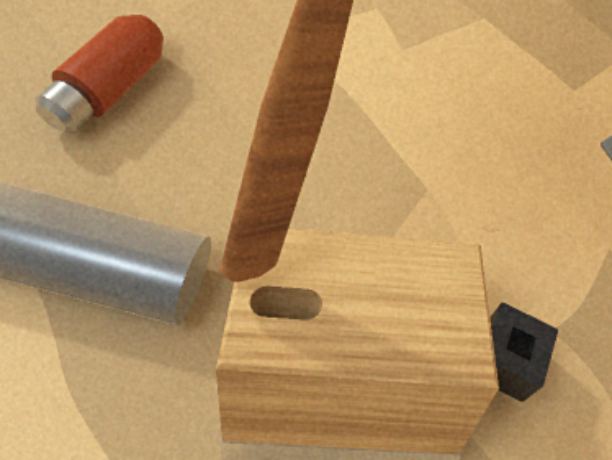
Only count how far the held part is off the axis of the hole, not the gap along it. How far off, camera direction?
4.2 mm too far from the camera.
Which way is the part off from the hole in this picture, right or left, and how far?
Left, 10.3 mm
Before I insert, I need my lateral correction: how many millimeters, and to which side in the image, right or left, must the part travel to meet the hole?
10.3 mm, right
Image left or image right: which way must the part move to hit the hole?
Image right
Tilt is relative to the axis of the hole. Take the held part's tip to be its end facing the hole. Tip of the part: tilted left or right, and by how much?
Left by 11°
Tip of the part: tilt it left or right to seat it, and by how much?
Right by 11°
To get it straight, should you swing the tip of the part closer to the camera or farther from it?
farther
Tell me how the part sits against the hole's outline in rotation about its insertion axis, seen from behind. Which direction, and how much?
Counterclockwise, 30 degrees
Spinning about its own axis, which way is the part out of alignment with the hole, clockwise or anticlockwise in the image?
It's out anticlockwise.
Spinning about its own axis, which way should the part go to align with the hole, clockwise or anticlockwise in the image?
It should go clockwise.
